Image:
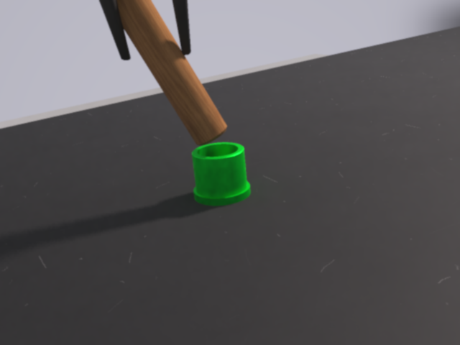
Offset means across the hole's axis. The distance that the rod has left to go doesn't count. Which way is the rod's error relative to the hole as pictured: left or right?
Left
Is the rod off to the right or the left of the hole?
It's off to the left.
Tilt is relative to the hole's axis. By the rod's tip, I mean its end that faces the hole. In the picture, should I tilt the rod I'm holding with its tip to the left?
Yes
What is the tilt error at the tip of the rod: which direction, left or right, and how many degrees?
Right, 25°
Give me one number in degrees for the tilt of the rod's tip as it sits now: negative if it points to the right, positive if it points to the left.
-25°
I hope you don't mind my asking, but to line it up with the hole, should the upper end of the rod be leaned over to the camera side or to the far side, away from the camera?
Camera side
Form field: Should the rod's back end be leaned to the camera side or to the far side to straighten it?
The back end should be leaned 3° to the camera side.
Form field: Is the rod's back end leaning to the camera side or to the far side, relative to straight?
The back end leans 3° to the far side.
